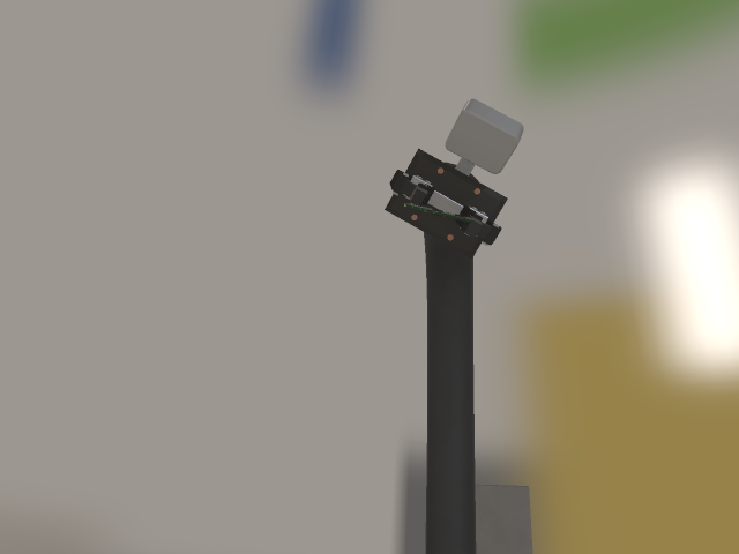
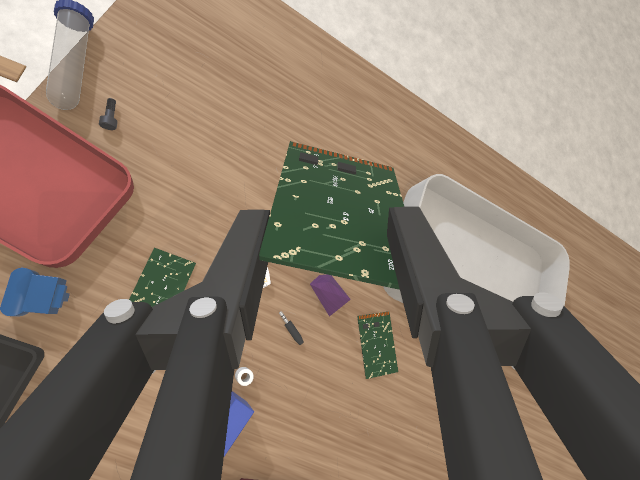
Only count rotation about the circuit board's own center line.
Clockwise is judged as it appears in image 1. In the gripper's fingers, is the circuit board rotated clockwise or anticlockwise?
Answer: Anticlockwise
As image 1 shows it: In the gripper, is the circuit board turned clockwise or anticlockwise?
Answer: Anticlockwise
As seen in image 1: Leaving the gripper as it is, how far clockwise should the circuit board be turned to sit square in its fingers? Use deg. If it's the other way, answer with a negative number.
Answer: 15.8
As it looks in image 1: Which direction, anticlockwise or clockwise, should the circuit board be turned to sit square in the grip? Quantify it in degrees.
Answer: Clockwise, 15.8°
